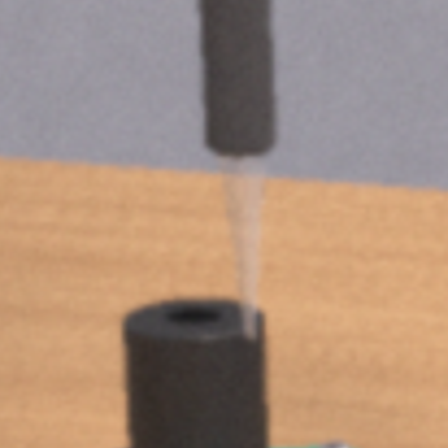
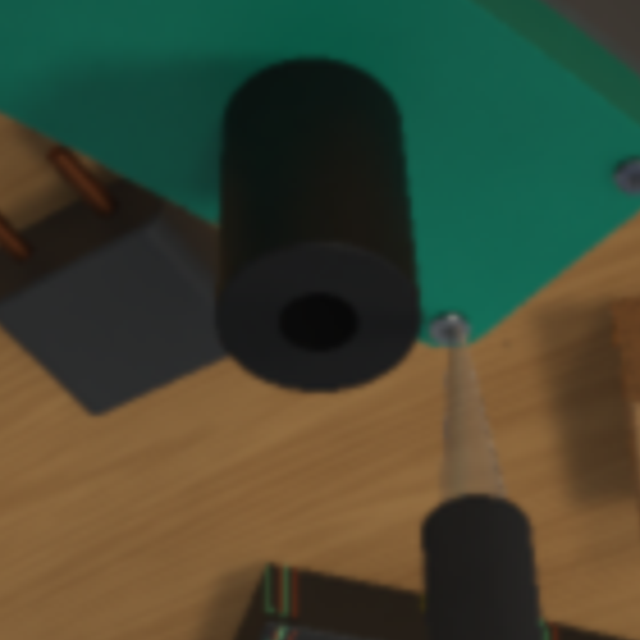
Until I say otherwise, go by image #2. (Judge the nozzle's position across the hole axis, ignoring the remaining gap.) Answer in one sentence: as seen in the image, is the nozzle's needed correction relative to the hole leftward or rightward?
Its needed correction is leftward.
